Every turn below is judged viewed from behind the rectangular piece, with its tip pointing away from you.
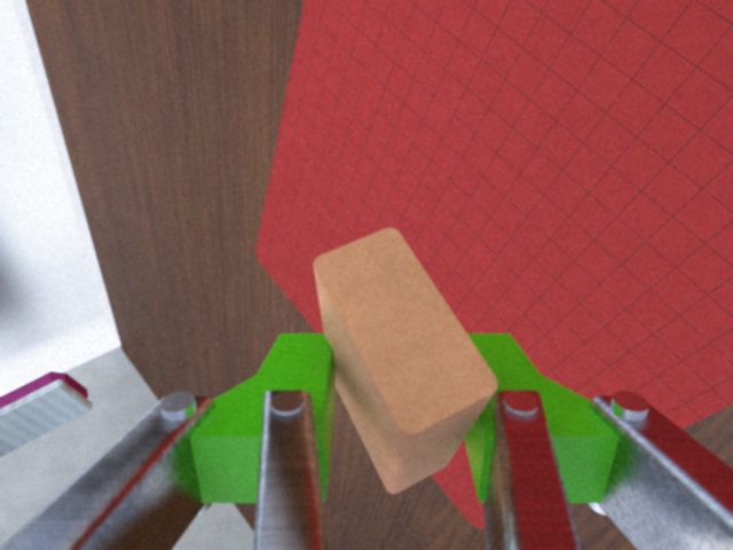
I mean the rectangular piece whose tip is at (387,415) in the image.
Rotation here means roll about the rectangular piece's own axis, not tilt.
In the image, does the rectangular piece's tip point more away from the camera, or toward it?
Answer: Away

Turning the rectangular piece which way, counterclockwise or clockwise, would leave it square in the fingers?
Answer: Clockwise
